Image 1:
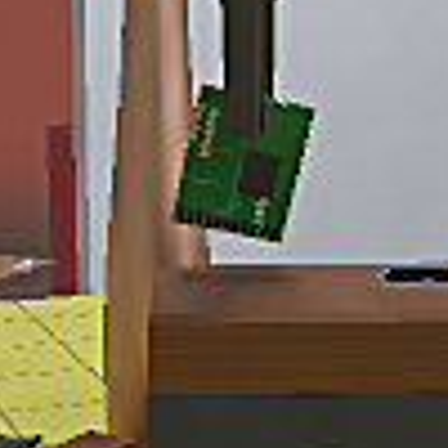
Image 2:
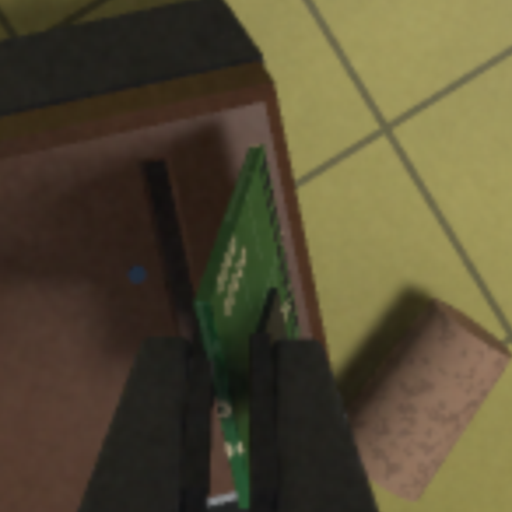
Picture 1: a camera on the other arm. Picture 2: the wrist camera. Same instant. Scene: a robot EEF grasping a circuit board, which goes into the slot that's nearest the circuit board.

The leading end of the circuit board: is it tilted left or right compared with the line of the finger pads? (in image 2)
right
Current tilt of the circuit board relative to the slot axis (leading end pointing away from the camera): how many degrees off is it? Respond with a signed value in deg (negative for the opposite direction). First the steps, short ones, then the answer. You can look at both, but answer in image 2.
Leading end at (275, 239)
30 mm back along its center line: (227, 398)
If it were straight, that would be at (315, 324)
The difference has a component of 47.8 px away from the camera
At about 9.97 px/mm, that's 47.8 / 9.97 = 4.8 mm
Its back end leans asin(4.8 / 30) = 9° that way, so its leading end points toward the camera
=> -9
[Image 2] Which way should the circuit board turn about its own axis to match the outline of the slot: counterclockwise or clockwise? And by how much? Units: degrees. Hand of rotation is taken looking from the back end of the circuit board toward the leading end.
2 degrees counterclockwise
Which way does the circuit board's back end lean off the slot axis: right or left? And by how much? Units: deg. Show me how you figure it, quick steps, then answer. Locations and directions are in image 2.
Leading end at (275, 239)
30 mm back along its center line: (227, 398)
If it were straight, that would be at (315, 324)
The difference has a component of 107.9 px left
At about 10.54 px/mm, that's 107.9 / 10.54 = 10.2 mm
Its back end leans asin(10.2 / 30) = 20° that way, so its leading end points right
=> 20 degrees left
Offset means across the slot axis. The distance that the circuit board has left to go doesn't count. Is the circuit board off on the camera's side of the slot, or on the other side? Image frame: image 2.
the camera's side
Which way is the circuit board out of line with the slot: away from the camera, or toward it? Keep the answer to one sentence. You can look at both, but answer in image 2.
It is out of line toward the camera.
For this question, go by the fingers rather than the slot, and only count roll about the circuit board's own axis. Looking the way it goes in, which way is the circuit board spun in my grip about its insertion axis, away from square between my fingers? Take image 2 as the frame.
Counterclockwise
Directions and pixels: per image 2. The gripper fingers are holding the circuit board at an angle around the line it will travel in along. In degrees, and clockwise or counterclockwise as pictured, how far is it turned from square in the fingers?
11 degrees, counterclockwise
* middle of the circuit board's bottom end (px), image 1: (226, 231)
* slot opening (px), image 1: (240, 277)
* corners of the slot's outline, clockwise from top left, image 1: (180, 277), (300, 276), (300, 278), (180, 279)
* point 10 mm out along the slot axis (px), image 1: (240, 229)
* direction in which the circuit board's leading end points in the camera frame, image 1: [-0.21, 0.85, 0.48]
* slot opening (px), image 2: (177, 264)
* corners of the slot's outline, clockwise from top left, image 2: (144, 164), (165, 159), (209, 362), (188, 367)
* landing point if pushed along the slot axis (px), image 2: (267, 221)
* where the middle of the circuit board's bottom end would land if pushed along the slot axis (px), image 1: (226, 267)
